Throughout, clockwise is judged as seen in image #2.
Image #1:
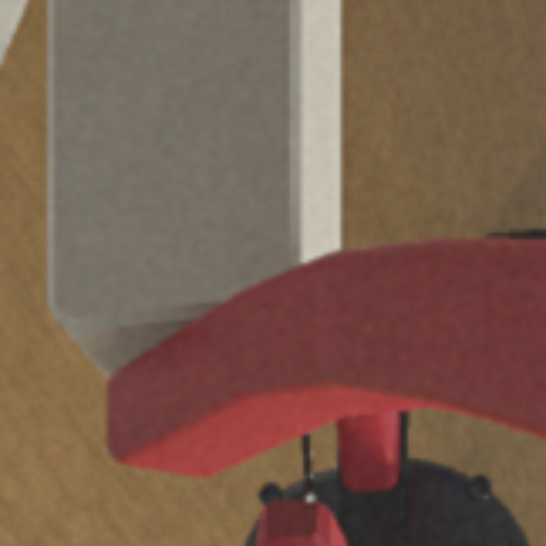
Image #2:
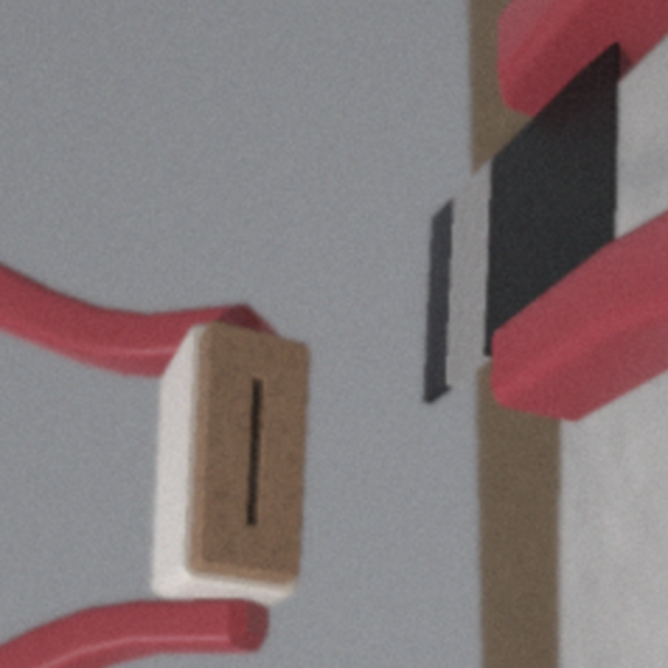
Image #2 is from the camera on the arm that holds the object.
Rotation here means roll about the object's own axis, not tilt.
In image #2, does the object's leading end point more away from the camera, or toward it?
away

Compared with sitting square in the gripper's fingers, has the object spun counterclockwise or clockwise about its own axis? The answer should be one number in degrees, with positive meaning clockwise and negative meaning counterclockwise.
+6
